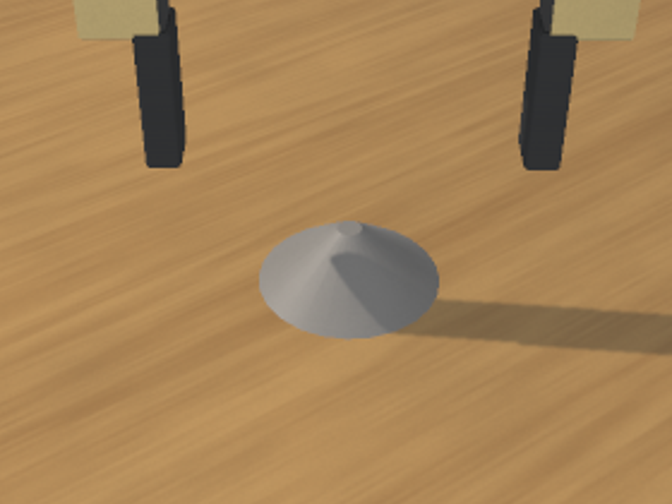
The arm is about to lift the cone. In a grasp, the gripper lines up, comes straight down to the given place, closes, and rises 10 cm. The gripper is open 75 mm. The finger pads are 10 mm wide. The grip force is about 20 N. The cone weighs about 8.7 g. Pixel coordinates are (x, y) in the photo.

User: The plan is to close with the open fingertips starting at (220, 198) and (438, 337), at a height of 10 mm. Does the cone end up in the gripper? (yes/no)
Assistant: no
